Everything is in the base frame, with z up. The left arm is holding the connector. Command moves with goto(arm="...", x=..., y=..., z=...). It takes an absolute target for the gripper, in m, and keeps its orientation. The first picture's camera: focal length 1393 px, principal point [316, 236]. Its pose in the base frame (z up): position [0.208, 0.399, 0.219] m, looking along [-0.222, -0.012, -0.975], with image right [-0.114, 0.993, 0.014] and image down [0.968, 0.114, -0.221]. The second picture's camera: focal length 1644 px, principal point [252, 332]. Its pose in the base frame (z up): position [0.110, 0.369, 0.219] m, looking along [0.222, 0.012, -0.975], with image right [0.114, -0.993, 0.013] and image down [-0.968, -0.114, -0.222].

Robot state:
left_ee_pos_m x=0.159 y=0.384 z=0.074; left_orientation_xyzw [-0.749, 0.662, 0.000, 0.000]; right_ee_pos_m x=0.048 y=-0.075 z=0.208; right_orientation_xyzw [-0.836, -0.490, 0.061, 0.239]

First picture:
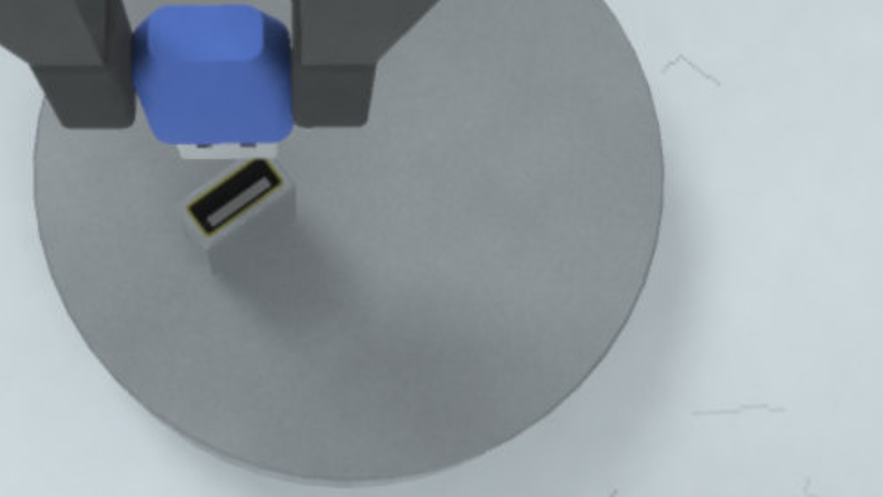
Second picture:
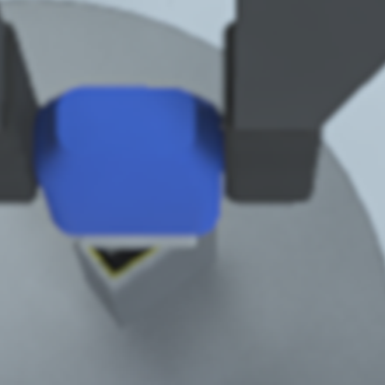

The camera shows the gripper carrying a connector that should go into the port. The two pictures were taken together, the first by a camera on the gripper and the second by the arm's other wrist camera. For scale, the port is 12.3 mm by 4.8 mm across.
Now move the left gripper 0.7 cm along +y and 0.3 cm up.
goto(arm="left", x=0.159, y=0.391, z=0.077)
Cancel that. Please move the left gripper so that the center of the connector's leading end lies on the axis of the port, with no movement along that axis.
goto(arm="left", x=0.162, y=0.385, z=0.074)
